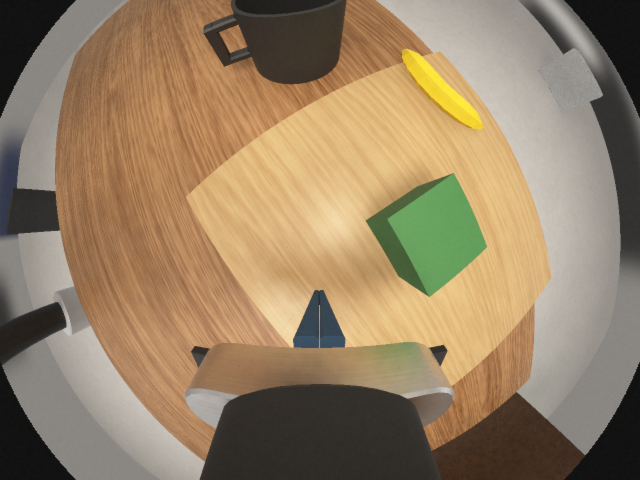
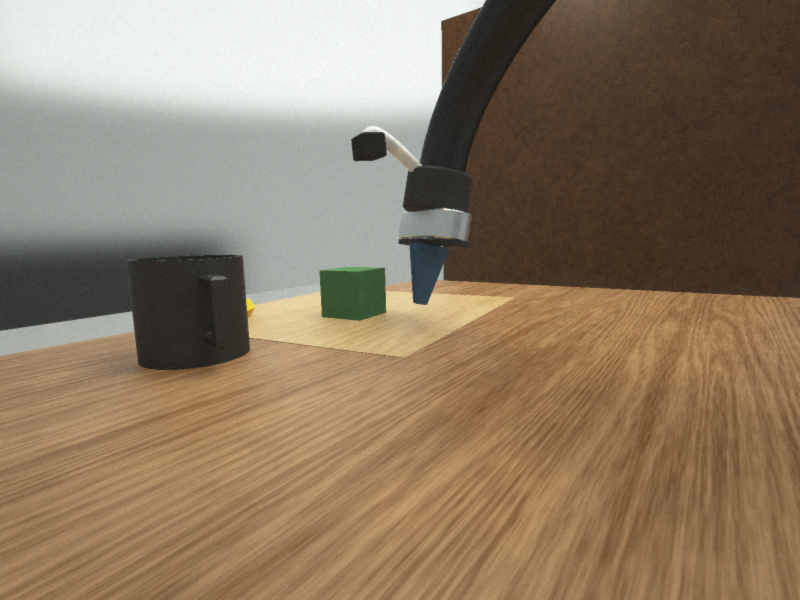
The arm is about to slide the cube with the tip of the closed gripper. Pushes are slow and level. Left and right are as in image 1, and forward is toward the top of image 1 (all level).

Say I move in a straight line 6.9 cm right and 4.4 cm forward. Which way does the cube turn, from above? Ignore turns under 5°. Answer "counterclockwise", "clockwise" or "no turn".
no turn
